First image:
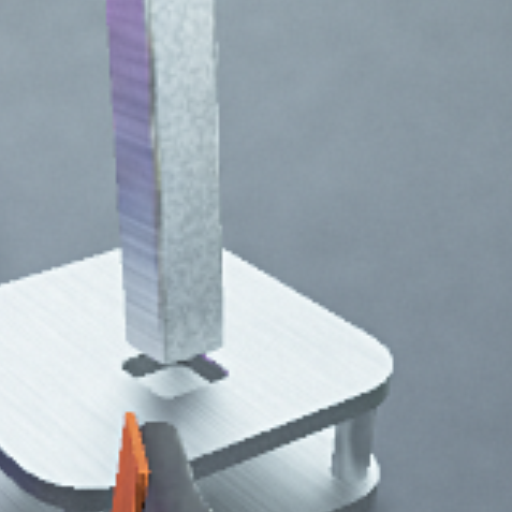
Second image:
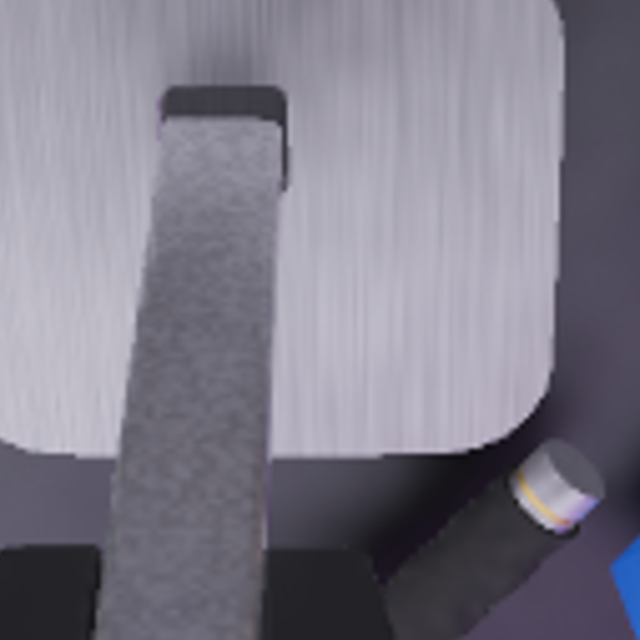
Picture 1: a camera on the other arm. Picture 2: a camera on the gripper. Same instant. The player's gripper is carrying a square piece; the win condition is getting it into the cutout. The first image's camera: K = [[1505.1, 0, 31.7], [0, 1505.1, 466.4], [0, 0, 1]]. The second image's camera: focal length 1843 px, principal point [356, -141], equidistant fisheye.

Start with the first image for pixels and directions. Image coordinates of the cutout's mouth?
[174, 369]
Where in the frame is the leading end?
[175, 347]
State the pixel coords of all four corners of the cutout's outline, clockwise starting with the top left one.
[117, 363], [182, 341], [231, 374], [165, 398]
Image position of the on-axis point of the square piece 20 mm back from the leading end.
[168, 194]
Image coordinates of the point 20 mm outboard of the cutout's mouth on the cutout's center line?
[179, 224]
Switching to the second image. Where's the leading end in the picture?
[222, 163]
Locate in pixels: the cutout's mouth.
[225, 144]
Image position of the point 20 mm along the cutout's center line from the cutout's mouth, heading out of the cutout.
[210, 271]
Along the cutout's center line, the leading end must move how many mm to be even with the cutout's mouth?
3.1 mm
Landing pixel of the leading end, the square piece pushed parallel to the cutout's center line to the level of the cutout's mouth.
[224, 145]
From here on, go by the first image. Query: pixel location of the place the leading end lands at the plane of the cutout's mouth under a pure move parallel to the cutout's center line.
[174, 368]
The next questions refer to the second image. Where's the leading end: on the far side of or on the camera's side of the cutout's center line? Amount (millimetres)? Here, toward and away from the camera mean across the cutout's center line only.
0.1 mm to the far side
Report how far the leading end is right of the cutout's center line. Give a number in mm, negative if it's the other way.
-0.1
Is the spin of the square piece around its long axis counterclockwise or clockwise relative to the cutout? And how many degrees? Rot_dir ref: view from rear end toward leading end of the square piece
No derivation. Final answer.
3° clockwise
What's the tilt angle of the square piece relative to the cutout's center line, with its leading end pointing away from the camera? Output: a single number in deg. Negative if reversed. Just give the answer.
-7
